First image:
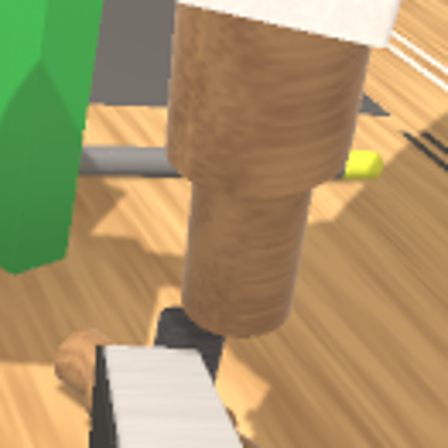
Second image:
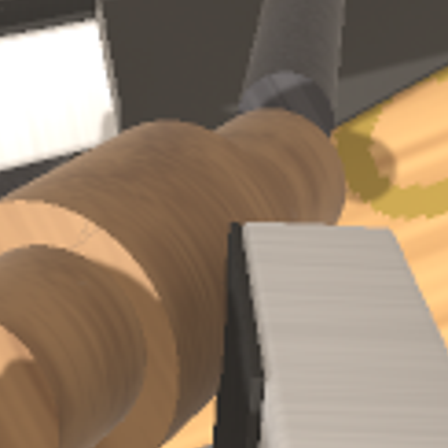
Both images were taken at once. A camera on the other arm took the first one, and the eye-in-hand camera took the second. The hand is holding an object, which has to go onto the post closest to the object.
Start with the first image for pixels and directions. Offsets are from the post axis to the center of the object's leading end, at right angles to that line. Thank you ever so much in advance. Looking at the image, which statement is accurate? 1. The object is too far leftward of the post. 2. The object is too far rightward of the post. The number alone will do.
2

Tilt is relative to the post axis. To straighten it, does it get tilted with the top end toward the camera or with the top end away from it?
Top away

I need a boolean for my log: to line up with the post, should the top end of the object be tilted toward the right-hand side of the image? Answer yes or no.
yes

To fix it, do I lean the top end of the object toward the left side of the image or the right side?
Right side
